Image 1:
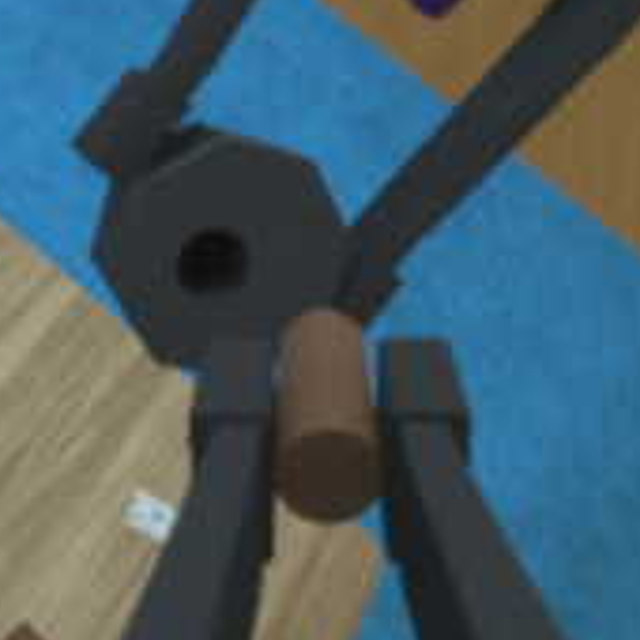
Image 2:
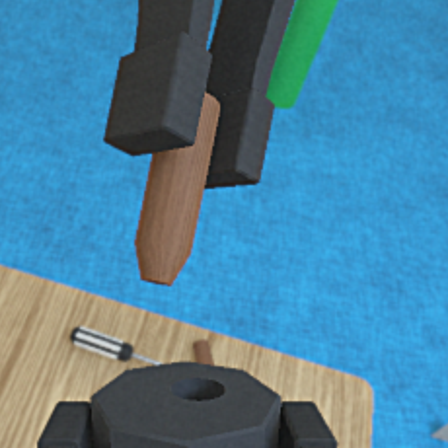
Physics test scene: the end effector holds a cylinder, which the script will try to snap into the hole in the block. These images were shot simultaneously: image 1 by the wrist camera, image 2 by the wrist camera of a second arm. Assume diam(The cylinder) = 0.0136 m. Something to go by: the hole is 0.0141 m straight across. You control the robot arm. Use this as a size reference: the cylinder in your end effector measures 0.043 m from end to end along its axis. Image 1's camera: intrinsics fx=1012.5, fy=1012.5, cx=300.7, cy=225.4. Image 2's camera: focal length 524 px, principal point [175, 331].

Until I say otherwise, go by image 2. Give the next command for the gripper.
Swing the cylinder's back end 11.2° left and 18.8° toward the camera, pivoting on its tip. Move the cylinder 10 mm right and 3 mm away from the camera. Then slide it straight in.
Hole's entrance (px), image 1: [214, 266]
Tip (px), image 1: [322, 328]
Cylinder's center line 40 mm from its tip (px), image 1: [328, 463]
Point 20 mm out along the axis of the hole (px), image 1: [247, 295]
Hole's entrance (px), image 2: [197, 388]
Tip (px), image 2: [155, 282]
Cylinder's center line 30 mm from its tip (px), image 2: [180, 157]
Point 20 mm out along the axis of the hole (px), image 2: [199, 313]
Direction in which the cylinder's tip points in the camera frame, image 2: [-0.20, 0.98, -0.02]
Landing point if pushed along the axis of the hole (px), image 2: [157, 394]
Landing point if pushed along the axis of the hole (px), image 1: [265, 283]
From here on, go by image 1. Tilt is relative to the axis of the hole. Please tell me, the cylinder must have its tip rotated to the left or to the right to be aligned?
To the left.
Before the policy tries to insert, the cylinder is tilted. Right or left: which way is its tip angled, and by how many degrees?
Right, 20.7 degrees
